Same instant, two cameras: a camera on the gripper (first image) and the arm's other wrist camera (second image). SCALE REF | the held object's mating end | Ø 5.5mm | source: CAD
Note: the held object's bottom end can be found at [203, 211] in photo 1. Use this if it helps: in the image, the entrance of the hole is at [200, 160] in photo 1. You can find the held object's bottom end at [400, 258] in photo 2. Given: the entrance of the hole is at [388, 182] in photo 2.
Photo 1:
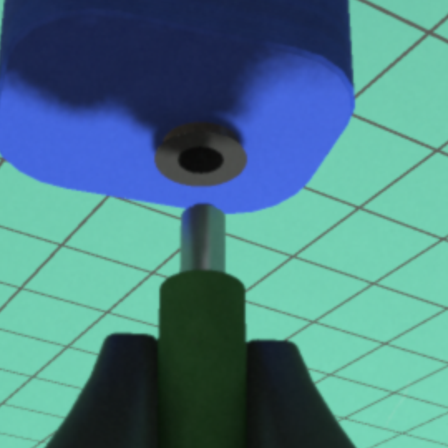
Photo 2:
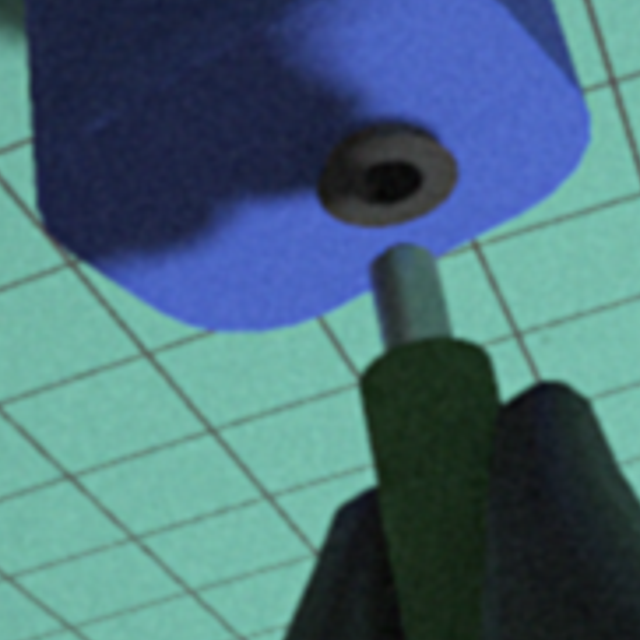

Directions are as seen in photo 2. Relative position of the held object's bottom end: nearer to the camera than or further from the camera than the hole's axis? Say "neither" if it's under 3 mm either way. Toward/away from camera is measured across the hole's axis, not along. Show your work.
Photo 2: tip at [400, 258], hole at [388, 182]
Photo 1: tip at [203, 211], hole at [200, 160]
Let g be the gap along the axis, d the offset away from photo 2's camera, and s the offset to the right in photo 2
s ≈ -0.3 mm
In photo 2 it looks 5.9 mm out along the axis: 0.78 g + 0.62 d = 5.9
In photo 1 it looks 0.4 mm across the axis (right is positive): -0.65 d + 0.76 s = 0.4
Solving: g = 8.3 mm, d = -1.0 mm
=> neither
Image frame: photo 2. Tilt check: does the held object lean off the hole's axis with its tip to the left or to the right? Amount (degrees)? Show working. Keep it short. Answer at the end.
Tip at [400, 258]
30 mm back along its center line: [474, 605]
If it were straight, that would be at [474, 605]
The difference has a component of 0.0 px to the right
At about 14.55 px/mm, that's 0.0 / 14.55 = 0.0 mm
Its rear end leans asin(0.0 / 30) = 0° that way
=> 0°
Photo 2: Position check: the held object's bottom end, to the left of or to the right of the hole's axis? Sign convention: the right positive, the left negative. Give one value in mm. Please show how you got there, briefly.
Tip at [400, 258], hole at [388, 182]
Gap along the axis ≈ 8.3 mm
Pushed straight in, it lands at [382, 176]
Its miss has a component of 4.2 px to the left
Scale that way ≈ 12.5 px/mm
Offset = 4.2 / 12.5 = 0.3 mm
=> -0.3
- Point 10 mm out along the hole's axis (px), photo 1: [199, 228]
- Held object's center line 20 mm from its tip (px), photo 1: [201, 360]
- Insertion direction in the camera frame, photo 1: [0.02, -0.92, 0.40]
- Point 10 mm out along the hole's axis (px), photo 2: [409, 282]
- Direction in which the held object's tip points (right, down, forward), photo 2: [-0.17, -0.87, 0.46]
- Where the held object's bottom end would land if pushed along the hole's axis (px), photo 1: [203, 155]
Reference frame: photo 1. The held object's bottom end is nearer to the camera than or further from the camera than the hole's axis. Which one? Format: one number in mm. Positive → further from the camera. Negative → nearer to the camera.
-0.9
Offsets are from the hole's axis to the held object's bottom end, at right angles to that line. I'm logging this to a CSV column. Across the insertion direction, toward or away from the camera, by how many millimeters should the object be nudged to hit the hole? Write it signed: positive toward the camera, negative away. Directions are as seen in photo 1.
-0.9
